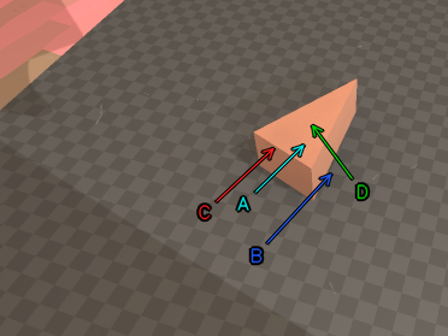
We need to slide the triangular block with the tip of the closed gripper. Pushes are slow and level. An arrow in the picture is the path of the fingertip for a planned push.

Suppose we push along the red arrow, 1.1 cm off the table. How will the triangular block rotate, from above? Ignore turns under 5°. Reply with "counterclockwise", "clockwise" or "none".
clockwise
